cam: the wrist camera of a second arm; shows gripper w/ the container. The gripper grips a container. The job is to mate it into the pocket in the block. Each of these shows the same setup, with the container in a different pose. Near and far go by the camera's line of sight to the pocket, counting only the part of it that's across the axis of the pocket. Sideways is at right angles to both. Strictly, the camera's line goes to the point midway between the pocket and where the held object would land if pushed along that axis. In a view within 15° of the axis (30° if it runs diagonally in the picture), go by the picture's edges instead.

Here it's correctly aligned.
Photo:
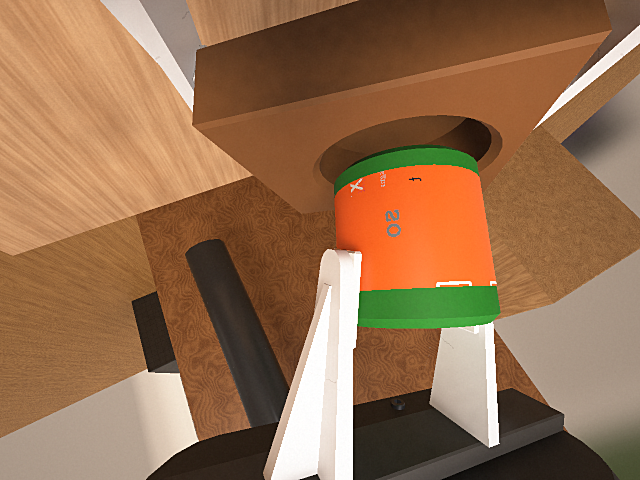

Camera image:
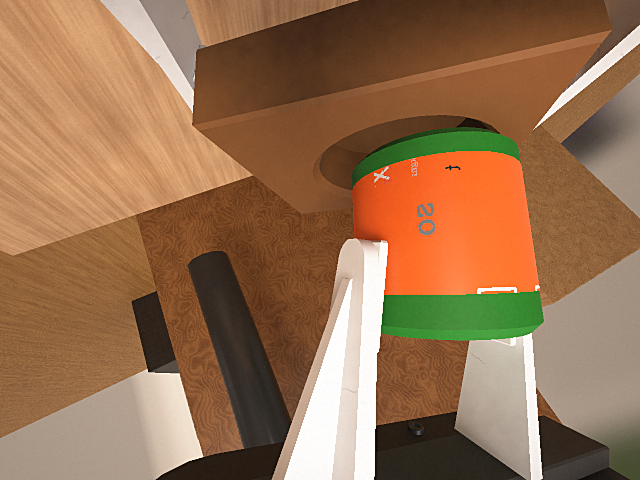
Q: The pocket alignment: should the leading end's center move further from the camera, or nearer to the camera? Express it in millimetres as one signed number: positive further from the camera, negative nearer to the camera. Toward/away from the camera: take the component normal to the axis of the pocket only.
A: 7
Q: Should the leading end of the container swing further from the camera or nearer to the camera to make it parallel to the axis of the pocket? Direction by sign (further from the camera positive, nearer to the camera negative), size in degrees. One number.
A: 2
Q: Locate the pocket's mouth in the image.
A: (400, 169)
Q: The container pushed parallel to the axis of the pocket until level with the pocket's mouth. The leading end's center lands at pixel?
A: (425, 154)
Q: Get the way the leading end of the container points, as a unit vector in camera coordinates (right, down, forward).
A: [-0.03, -0.99, 0.15]
